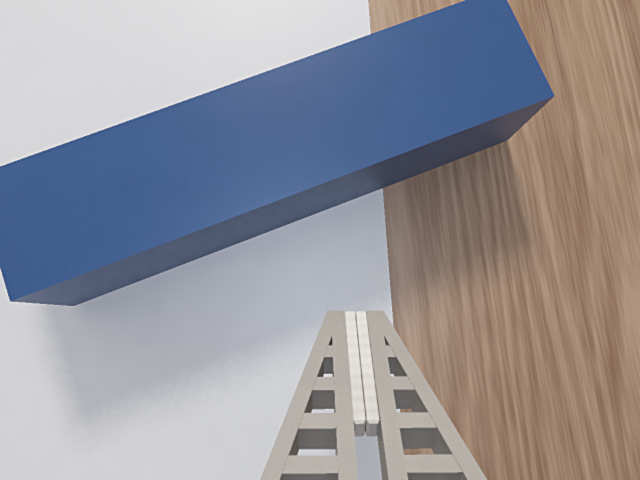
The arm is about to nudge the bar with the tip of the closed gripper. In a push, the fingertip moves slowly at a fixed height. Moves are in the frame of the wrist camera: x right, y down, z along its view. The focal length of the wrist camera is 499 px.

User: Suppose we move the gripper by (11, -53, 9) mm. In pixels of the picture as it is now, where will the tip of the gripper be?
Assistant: (396, 108)

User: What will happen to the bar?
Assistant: It slides, and turns counterclockwise by about 15° (seen from above).

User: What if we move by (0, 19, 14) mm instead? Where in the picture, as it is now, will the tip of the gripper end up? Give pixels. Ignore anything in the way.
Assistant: (351, 379)

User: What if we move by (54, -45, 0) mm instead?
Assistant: (579, 131)

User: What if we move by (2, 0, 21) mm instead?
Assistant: (357, 306)
